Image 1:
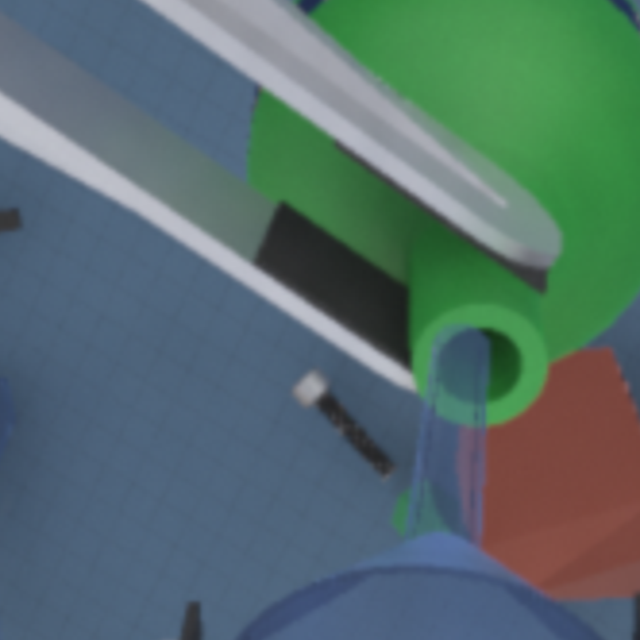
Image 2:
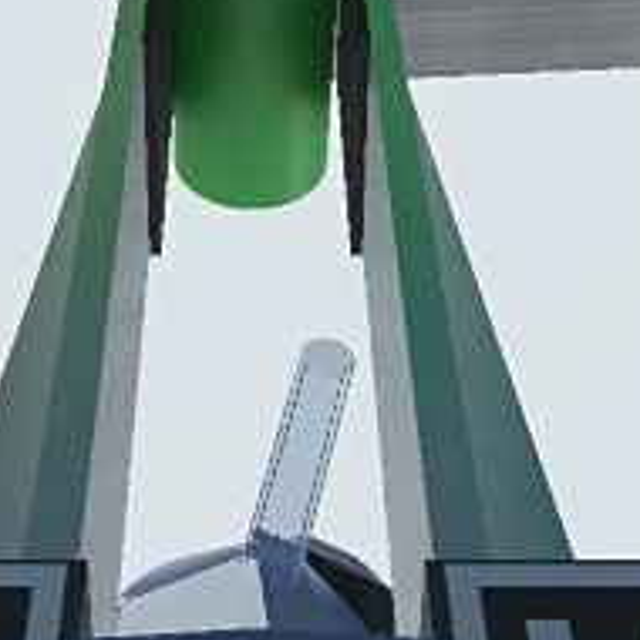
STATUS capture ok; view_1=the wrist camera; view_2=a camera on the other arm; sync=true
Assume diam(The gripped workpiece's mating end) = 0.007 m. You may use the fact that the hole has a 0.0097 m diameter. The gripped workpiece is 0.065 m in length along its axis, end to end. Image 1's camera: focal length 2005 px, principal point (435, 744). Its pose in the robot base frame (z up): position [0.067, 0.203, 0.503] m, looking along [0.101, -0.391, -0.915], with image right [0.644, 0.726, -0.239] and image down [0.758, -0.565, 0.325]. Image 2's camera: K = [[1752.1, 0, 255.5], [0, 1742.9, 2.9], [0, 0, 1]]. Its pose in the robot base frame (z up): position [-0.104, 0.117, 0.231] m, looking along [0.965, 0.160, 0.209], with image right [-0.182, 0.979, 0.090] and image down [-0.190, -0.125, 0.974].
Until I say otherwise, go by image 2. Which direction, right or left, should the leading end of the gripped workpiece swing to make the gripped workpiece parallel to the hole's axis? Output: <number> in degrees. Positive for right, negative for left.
-8
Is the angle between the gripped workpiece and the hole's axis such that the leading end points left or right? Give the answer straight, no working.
Right
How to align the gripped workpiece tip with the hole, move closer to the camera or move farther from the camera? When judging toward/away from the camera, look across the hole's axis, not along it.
Farther
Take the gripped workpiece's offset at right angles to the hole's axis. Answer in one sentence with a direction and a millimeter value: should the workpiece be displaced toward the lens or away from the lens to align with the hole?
It should be displaced 8.8 mm away from the lens.
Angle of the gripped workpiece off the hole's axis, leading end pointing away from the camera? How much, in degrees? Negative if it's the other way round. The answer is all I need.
0
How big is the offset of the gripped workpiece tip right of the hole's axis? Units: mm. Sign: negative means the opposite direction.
+8.7
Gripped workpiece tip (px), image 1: (460, 347)
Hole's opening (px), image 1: (479, 366)
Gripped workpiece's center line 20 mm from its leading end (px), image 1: (449, 467)
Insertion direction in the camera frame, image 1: [-0.02, -0.62, 0.78]
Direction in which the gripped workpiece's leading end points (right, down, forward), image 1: [0.06, -0.71, 0.70]
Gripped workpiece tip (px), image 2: (327, 358)
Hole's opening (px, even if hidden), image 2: (250, 158)
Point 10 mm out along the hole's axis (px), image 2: (248, 232)
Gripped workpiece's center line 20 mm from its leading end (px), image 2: (292, 485)
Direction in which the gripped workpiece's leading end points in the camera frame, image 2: [0.17, -0.80, -0.57]
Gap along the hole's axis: 18.5 mm
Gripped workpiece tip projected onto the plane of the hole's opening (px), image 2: (337, 222)
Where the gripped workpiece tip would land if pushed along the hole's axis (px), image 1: (455, 266)
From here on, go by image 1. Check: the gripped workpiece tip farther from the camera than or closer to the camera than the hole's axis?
Closer
